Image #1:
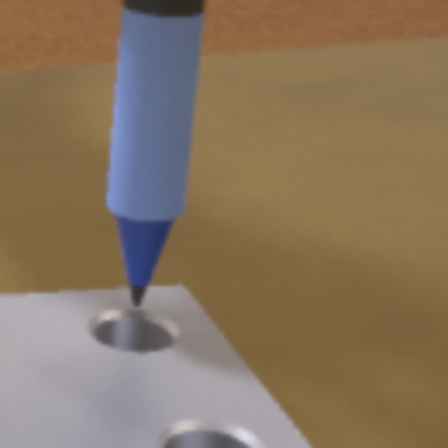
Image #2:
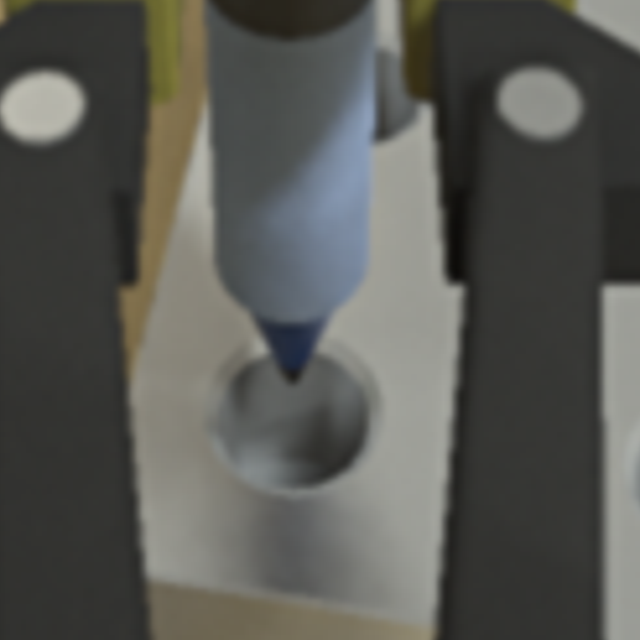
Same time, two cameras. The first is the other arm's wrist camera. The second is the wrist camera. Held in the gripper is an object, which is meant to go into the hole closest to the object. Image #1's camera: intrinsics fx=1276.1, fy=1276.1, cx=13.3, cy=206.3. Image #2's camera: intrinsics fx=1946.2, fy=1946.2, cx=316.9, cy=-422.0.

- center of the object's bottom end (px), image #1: [136, 304]
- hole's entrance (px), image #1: [133, 330]
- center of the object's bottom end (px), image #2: [292, 379]
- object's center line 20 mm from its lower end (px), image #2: [291, 255]
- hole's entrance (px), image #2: [294, 410]
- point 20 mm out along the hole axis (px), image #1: [142, 234]
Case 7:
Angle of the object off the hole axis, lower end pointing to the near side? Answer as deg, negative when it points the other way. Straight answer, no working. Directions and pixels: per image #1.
+0.3
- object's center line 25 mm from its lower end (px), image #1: [147, 182]
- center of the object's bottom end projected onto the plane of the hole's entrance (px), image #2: [292, 410]
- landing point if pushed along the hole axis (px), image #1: [134, 329]
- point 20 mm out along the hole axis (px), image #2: [293, 289]
